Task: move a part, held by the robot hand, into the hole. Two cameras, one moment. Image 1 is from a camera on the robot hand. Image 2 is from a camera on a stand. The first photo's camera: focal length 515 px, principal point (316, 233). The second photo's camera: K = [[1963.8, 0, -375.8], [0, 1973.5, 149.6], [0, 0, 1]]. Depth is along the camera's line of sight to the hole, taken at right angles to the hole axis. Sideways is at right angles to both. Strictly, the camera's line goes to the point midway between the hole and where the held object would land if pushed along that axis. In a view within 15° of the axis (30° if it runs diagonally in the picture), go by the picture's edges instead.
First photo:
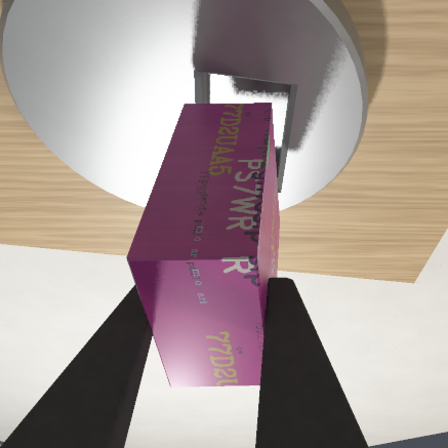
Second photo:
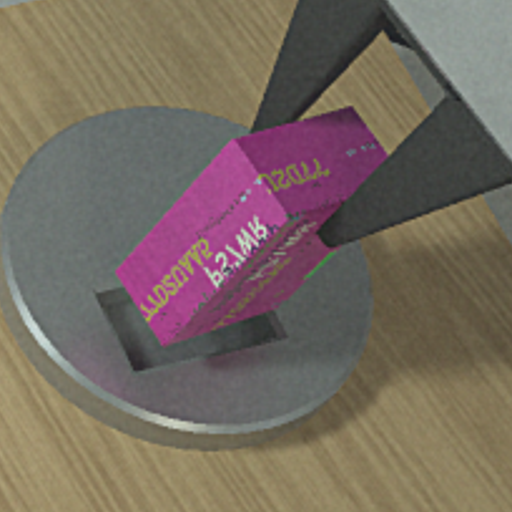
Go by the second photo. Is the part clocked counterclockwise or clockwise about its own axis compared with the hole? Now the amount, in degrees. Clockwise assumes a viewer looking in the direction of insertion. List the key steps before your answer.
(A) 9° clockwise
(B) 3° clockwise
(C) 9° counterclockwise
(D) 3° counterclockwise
Across its leading end, its midline runs from (173, 255) to (220, 326)
Matched to the hole, that would run from (178, 254) to (214, 327)
So it's rolled about 9° counterclockwise
Answer: C
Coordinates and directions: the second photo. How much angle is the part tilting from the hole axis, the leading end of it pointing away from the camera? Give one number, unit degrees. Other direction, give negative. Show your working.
Leading end at (196, 290)
50 mm back along its center line: (282, 200)
If it were straight, that would be at (249, 206)
The difference has a component of 24.8 px away from the camera
At about 2.79 px/mm, that's 24.8 / 2.79 = 8.9 mm
Its rear end leans asin(8.9 / 50) = 10° that way, so its leading end points towards the camera
Answer: -10
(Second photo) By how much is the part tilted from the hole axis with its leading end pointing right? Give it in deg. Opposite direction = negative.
-8
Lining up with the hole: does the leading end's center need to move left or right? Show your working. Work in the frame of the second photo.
Leading end at (196, 290), hole at (189, 311)
Gap along the axis ≈ 12.5 mm
Pushed straight in, it lands at (184, 310)
Its miss has a component of 5.0 px left
Scale that way ≈ 3.32 px/mm
Offset = 5.0 / 3.32 = 1.5 mm
Answer: right
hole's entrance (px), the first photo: (242, 139)
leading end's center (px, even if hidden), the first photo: (236, 167)
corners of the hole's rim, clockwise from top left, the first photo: (200, 76), (291, 88), (276, 189), (203, 180)
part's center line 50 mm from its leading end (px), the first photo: (218, 270)
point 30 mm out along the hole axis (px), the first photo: (233, 204)
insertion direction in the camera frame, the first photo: [0.01, -0.81, 0.59]
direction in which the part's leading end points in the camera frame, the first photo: [-0.02, -0.66, 0.75]
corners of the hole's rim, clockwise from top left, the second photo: (98, 289), (239, 256), (280, 333), (136, 369)
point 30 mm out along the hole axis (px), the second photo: (219, 264)
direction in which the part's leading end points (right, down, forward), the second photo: [-0.27, 0.57, 0.77]
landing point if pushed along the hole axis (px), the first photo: (240, 141)
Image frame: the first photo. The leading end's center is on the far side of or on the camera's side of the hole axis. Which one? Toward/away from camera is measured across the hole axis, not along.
far side
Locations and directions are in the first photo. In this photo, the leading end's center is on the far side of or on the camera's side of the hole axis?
far side
